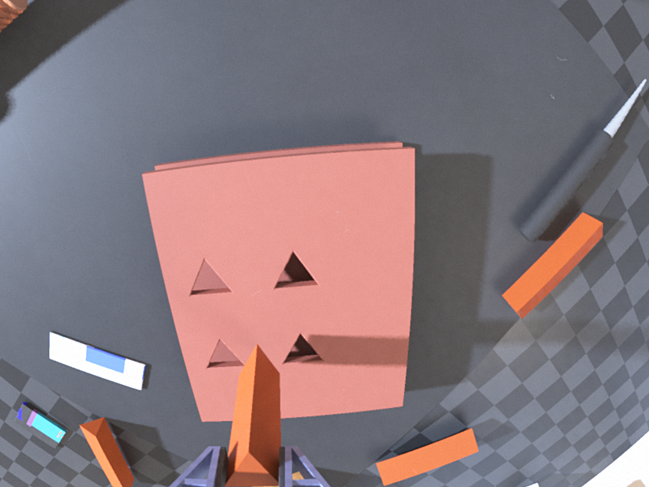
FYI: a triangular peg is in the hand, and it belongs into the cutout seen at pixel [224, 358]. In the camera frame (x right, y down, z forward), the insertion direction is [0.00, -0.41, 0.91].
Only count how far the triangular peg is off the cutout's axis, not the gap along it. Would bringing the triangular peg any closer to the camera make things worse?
Yes
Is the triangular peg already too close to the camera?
Yes
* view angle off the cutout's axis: 37.8 degrees
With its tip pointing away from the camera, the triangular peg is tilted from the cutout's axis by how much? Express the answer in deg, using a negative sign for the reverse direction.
6.2
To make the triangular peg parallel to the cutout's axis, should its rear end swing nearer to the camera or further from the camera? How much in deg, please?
further, 6.2 degrees
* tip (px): [258, 364]
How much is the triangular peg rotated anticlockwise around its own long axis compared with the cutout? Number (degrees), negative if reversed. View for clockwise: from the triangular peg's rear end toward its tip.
-3.1
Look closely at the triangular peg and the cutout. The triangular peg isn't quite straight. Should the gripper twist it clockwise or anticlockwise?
anticlockwise
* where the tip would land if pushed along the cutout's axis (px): [260, 348]
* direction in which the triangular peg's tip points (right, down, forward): [-0.01, -0.31, 0.95]
